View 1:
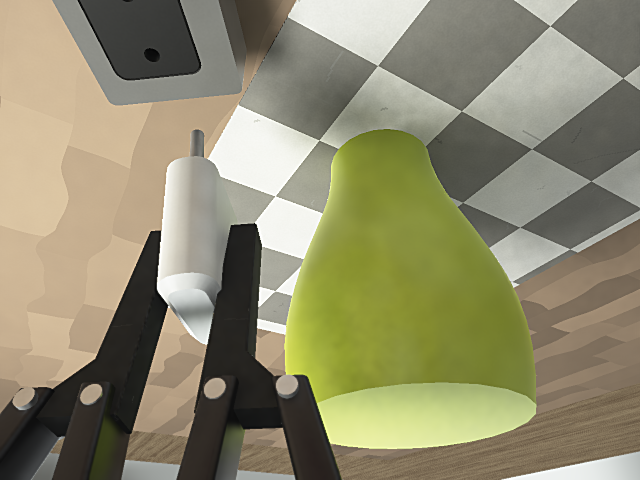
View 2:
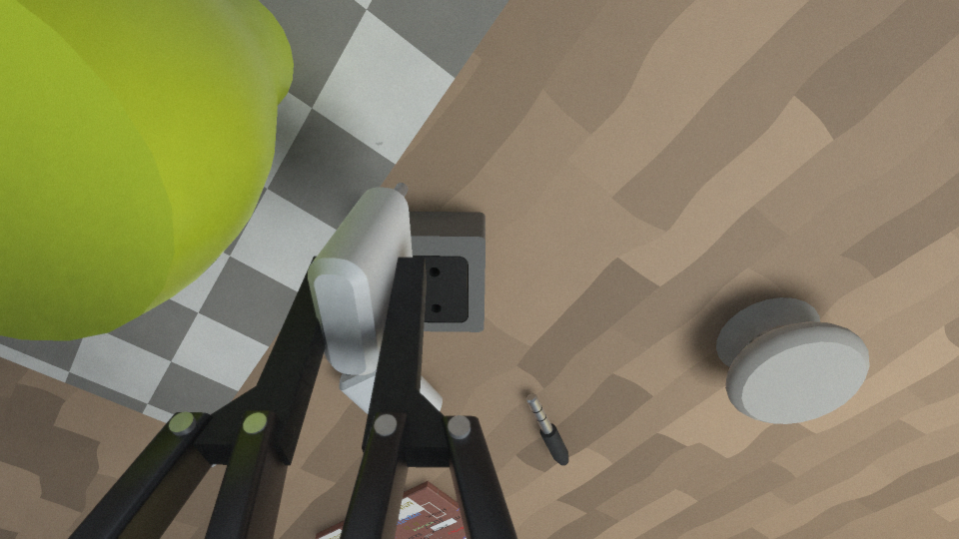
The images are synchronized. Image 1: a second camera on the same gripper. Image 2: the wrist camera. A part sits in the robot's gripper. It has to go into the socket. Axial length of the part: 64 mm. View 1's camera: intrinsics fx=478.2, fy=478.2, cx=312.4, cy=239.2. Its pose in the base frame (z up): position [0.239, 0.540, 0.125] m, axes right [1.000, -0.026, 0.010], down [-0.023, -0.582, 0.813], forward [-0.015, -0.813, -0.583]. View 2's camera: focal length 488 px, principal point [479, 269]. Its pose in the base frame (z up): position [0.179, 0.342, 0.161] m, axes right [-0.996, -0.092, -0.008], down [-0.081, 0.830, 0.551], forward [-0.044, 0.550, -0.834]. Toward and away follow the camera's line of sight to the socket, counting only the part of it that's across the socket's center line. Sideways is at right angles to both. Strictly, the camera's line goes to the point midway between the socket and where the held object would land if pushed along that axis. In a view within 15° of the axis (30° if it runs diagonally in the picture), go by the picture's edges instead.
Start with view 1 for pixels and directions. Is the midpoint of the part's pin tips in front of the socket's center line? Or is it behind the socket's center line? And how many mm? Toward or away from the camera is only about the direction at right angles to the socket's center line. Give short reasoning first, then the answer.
View 1: tip at [205, 154], socket at [139, 26]
View 2: tip at [404, 212], socket at [435, 290]
Let g be the gap along the axis, d the offset away from view 1's camera, and s the offset to the right in view 1
s ≈ 28.3 mm
In view 1 it looks 28.7 mm out along the axis: 0.57 g + 0.81 d - 0.13 s = 28.7
In view 2 it looks -26.2 mm out along the axis: 0.59 g - 0.75 d - 0.29 s = -26.2
Solving: g = 10.7 mm, d = 32.4 mm
=> 32.4 mm behind

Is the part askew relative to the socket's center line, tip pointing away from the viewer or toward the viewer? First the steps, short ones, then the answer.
Tip at [205, 154]
50 mm back along its center line: [203, 276]
If it were straight, that would be at [184, 278]
The difference has a component of 5.2 px toward the viewer
At about 1.84 px/mm, that's 5.2 / 1.84 = 2.8 mm
Its rear end leans asin(2.8 / 50) = 3° that way, so its tip points away from the viewer
=> away

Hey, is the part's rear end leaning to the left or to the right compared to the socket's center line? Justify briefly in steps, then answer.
Tip at [205, 154]
50 mm back along its center line: [203, 276]
If it were straight, that would be at [184, 278]
The difference has a component of 16.7 px to the right
At about 3.57 px/mm, that's 16.7 / 3.57 = 4.7 mm
Its rear end leans asin(4.7 / 50) = 5° that way, so its tip points to the left
=> right
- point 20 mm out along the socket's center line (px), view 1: [124, 67]
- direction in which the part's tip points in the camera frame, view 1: [-0.12, -0.80, 0.59]
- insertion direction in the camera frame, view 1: [-0.01, -0.81, 0.58]
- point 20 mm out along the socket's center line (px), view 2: [430, 321]
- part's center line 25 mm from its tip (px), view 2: [384, 248]
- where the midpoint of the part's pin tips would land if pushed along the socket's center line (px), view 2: [408, 199]
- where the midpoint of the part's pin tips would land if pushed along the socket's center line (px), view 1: [209, 133]

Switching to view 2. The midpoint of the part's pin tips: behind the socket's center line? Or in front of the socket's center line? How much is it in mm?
39.2 mm in front

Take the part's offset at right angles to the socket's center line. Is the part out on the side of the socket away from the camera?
No
